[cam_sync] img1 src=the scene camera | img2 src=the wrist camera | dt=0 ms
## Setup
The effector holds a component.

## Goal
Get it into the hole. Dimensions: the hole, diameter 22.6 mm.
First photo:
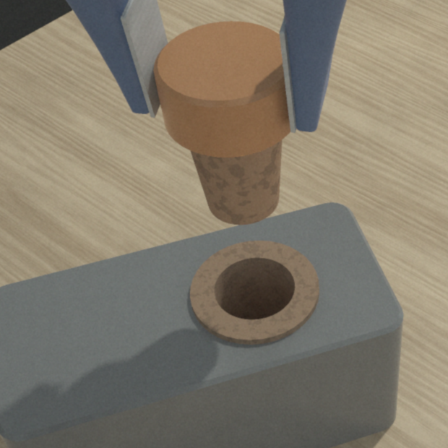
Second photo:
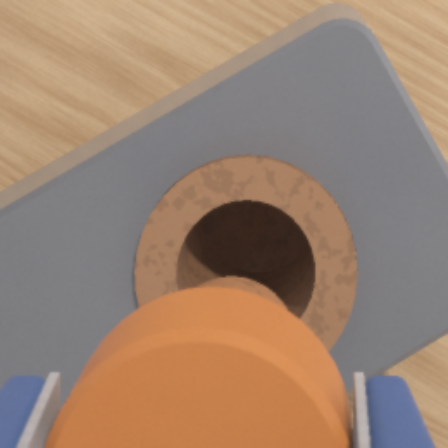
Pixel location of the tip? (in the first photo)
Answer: [243, 199]
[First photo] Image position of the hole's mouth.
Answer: [254, 287]
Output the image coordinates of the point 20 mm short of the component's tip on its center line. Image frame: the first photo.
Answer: [235, 138]
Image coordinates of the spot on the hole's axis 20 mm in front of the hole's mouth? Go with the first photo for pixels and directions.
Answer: [248, 239]
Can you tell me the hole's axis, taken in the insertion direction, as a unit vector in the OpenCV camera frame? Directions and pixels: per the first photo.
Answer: [0.01, 0.67, 0.75]
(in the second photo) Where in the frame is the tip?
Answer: [230, 347]
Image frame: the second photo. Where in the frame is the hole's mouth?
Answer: [246, 272]
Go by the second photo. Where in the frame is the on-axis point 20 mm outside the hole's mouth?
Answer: [237, 312]
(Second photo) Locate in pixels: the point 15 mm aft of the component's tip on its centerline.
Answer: [220, 391]
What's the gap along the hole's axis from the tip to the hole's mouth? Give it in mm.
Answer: 34.5 mm
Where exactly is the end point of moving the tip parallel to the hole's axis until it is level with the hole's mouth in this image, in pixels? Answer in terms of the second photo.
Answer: [246, 272]
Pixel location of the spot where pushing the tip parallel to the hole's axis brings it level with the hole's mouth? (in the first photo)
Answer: [254, 287]
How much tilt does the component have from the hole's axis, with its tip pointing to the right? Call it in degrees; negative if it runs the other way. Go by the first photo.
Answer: 0
